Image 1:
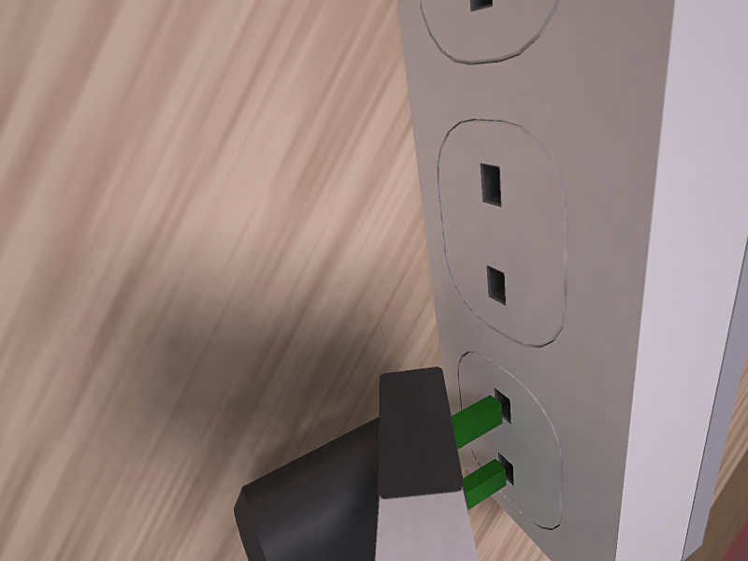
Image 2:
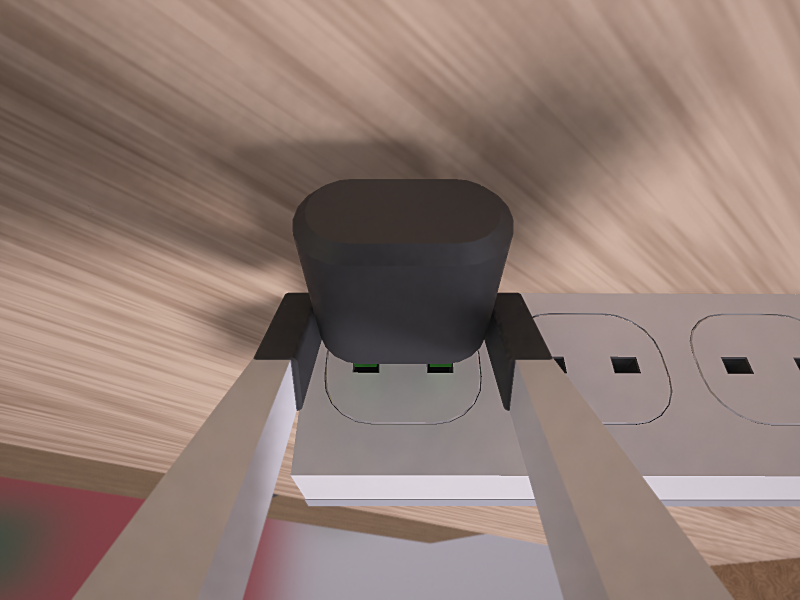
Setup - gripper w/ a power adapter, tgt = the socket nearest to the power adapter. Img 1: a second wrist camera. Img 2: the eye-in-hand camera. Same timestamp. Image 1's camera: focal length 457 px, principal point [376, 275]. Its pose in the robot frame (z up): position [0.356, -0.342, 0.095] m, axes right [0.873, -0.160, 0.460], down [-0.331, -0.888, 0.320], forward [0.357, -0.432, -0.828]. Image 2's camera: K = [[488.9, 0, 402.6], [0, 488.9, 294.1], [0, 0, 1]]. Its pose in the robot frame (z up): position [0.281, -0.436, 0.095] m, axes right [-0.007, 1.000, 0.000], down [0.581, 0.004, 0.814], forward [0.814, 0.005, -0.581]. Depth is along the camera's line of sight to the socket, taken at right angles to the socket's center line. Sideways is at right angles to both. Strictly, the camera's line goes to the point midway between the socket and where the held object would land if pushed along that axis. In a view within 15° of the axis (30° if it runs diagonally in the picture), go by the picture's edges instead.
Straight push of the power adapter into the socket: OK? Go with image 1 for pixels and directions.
Yes. It's lined up and straight, so push it straight in.
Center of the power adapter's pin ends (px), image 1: [499, 441]
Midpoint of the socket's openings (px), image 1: [504, 438]
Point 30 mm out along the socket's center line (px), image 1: [404, 498]
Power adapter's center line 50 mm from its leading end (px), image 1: [320, 548]
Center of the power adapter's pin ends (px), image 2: [403, 361]
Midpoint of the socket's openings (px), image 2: [403, 364]
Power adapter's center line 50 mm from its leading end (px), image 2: [403, 252]
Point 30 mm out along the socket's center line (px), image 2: [403, 308]
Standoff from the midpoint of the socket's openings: 1 mm
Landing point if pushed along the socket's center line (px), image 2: [403, 363]
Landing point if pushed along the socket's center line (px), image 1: [504, 438]
